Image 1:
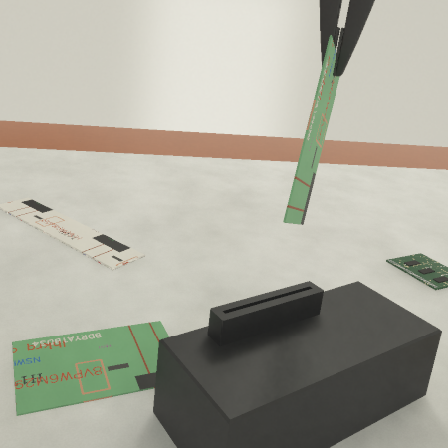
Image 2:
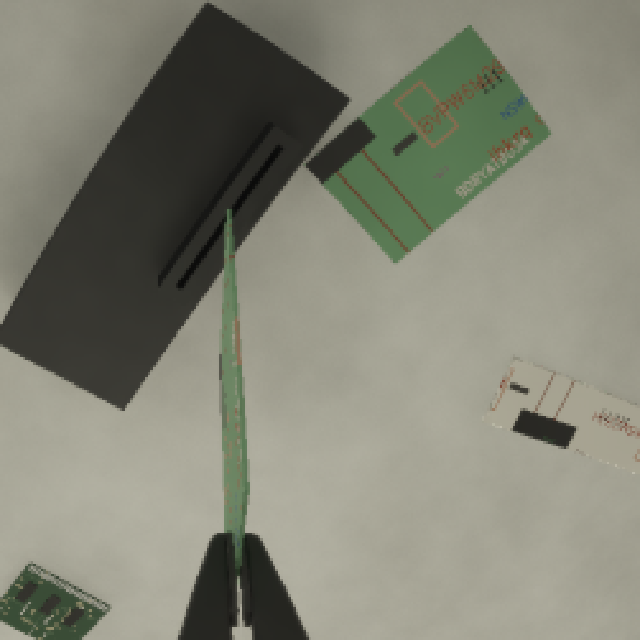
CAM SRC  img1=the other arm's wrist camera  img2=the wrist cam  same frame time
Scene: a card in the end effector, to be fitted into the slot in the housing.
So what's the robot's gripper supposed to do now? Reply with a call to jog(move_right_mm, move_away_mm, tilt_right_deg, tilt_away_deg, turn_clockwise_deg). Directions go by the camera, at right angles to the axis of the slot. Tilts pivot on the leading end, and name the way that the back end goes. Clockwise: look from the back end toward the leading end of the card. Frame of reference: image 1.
jog(-5.9, -12.3, -5, -20, 33)
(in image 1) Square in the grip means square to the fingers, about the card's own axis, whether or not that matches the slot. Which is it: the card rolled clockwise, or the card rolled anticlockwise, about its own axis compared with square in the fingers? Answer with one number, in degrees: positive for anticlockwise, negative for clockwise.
-0.1
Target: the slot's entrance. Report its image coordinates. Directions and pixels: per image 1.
(270, 298)
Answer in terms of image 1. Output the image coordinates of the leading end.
(294, 223)
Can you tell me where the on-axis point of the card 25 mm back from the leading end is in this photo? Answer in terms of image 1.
(306, 174)
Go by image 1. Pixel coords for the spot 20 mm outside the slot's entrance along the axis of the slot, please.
(275, 261)
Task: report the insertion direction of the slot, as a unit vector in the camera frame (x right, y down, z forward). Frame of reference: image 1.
[-0.09, 0.96, 0.26]
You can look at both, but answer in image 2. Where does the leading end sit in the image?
(224, 293)
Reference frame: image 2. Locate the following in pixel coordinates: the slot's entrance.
(228, 218)
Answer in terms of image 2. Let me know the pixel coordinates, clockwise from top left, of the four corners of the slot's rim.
(277, 144), (284, 148), (181, 290), (175, 286)
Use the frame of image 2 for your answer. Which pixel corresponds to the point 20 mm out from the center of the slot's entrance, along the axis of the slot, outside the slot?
(233, 232)
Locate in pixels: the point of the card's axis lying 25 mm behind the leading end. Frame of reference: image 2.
(227, 356)
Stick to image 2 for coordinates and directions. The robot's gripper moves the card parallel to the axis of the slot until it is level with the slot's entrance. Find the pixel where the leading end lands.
(216, 258)
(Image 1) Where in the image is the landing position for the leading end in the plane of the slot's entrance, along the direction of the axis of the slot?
(283, 288)
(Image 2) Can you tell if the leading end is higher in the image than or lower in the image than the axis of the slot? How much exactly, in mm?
13.2 mm lower
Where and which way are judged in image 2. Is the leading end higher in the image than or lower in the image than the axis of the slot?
lower
